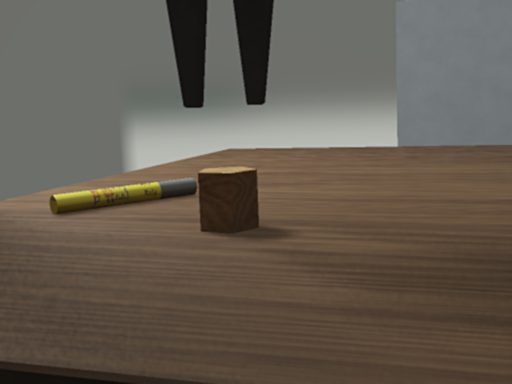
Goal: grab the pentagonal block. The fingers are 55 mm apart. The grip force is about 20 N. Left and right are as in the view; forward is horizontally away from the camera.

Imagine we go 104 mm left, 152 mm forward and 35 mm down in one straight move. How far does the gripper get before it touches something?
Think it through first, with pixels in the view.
Path of the gripper's tip: (226, 106) to (122, 146)
Height above the table: 85 mm to 50 mm
Nothing is in the way.
Answer: All the way
